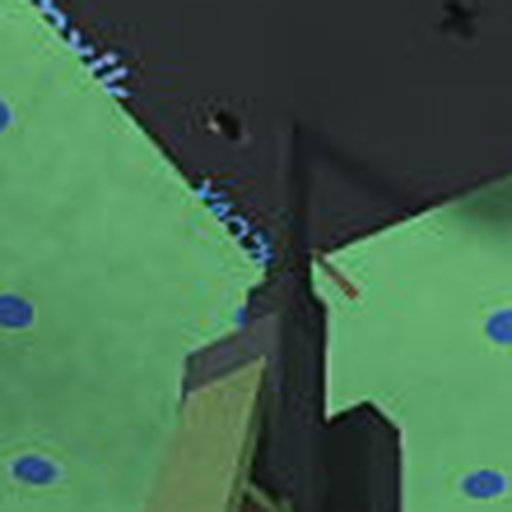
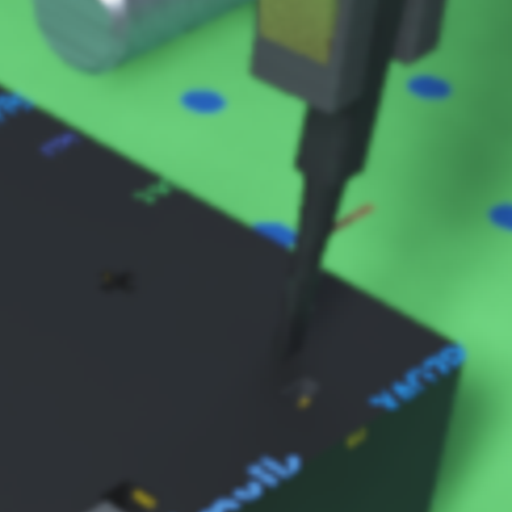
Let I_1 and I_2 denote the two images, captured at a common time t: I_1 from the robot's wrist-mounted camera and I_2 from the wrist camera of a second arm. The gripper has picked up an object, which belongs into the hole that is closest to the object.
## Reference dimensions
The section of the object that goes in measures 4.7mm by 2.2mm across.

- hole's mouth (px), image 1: (232, 128)
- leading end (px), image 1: (297, 134)
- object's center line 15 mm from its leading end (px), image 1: (291, 224)
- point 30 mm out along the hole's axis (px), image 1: (216, 307)
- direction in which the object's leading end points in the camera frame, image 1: [0.02, -0.71, 0.70]
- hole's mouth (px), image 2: (300, 391)
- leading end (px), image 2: (286, 352)
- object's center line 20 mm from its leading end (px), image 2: (317, 215)
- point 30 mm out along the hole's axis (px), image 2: (336, 178)
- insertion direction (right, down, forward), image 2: [-0.06, 0.75, 0.66]
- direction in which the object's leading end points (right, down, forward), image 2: [-0.12, 0.75, 0.65]
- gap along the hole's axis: 0.3 mm
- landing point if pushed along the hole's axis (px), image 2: (285, 354)
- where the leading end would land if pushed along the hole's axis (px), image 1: (297, 133)
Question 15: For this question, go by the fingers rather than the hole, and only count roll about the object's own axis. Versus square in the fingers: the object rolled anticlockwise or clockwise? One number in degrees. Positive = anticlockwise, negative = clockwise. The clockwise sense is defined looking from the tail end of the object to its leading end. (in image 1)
0
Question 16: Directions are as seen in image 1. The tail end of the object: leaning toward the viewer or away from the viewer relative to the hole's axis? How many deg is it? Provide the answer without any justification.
3° away
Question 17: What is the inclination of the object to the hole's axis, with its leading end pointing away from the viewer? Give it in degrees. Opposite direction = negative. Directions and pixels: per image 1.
-3
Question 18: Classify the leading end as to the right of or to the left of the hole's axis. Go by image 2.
left
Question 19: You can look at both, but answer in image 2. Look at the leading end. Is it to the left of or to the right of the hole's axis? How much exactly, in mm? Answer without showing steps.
2.5 mm left
